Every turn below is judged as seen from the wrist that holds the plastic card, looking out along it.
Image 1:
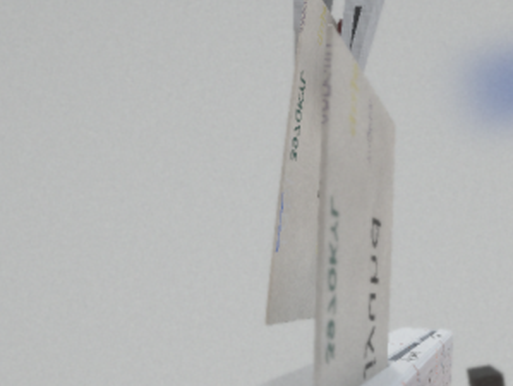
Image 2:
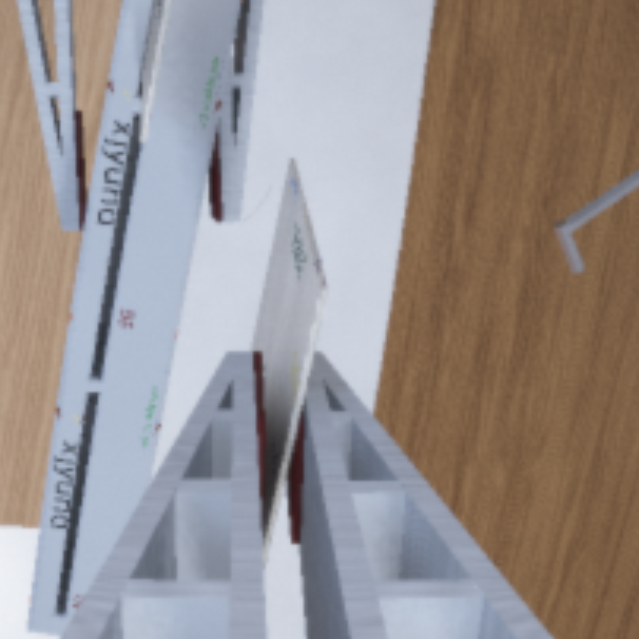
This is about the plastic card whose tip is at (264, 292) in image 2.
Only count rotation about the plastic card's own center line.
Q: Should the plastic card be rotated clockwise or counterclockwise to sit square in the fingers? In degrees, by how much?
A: Counterclockwise, 10°

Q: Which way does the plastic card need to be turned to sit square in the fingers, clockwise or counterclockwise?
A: Counterclockwise
